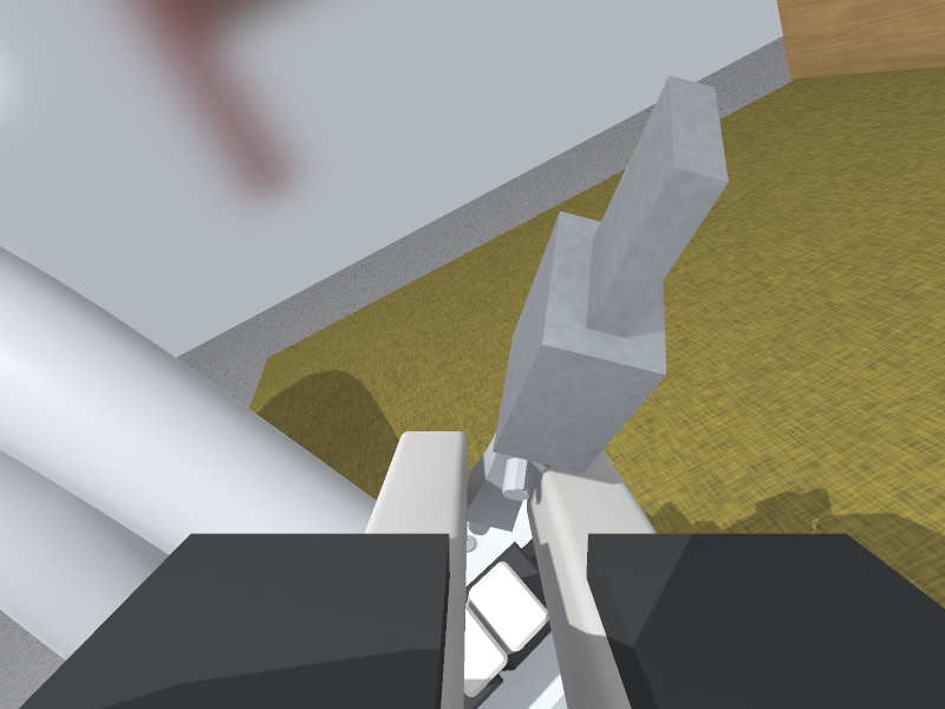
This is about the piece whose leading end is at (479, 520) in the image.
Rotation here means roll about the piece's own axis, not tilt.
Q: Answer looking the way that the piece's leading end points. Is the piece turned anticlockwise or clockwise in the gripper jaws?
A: Clockwise
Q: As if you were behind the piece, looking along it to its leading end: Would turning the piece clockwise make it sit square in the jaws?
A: No
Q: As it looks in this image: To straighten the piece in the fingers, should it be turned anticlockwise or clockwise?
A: Anticlockwise
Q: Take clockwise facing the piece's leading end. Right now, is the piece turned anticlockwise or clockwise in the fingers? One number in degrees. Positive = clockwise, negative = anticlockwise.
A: -10
